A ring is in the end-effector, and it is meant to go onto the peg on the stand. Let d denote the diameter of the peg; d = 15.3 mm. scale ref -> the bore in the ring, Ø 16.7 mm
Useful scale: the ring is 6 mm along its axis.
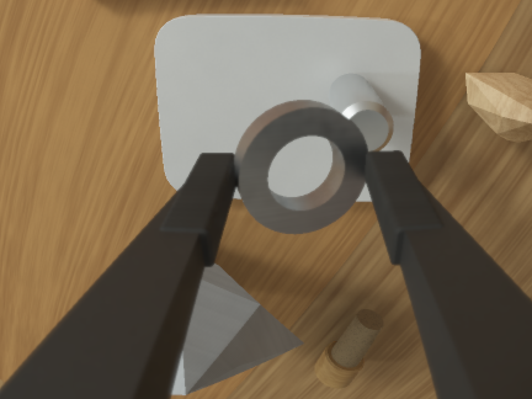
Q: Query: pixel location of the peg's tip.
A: (366, 131)
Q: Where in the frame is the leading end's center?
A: (297, 162)
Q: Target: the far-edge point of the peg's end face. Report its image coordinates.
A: (370, 151)
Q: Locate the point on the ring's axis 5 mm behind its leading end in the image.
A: (305, 171)
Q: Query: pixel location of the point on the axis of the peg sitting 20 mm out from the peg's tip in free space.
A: (380, 163)
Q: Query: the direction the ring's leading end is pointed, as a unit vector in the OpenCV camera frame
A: [-0.32, -0.28, 0.90]
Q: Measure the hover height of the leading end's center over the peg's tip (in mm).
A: 17.7 mm
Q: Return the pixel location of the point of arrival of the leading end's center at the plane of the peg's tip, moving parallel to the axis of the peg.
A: (297, 134)
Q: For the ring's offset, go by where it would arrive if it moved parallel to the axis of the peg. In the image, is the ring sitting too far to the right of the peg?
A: No
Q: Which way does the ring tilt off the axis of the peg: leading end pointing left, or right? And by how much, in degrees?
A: left, 19°
